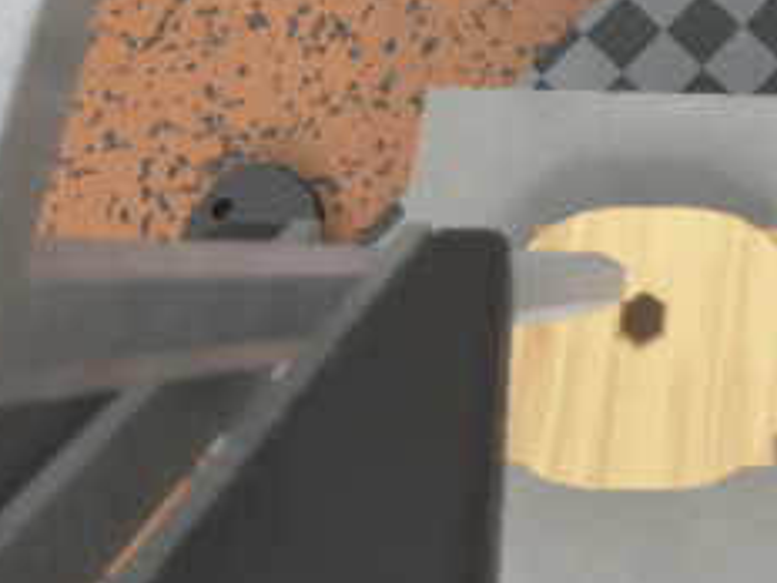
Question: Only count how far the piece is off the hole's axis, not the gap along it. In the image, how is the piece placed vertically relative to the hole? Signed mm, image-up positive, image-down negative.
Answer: +4 mm
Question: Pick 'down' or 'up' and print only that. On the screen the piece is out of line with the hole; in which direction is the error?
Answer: up
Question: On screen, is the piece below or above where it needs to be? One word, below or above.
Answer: above
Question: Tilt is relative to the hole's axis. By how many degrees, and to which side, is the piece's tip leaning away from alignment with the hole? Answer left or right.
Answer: 3 degrees, right
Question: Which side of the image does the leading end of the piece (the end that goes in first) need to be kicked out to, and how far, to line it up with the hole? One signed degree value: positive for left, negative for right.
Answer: 3°
